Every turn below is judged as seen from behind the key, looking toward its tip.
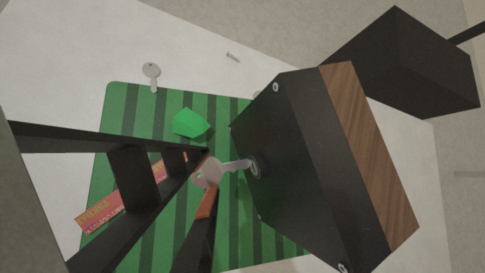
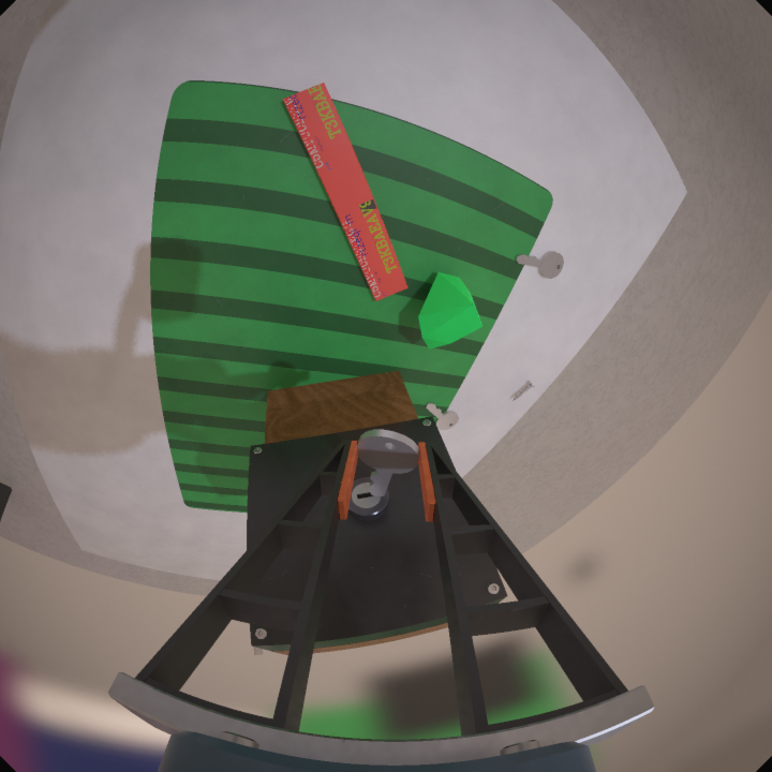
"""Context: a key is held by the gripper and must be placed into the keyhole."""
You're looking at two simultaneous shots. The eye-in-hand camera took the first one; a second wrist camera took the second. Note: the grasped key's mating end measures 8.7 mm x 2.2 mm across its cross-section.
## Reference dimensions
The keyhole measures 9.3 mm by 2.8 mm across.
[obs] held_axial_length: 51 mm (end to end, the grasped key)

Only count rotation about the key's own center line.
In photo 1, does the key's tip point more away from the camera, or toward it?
away
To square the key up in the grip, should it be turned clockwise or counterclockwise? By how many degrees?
counterclockwise, 11 degrees
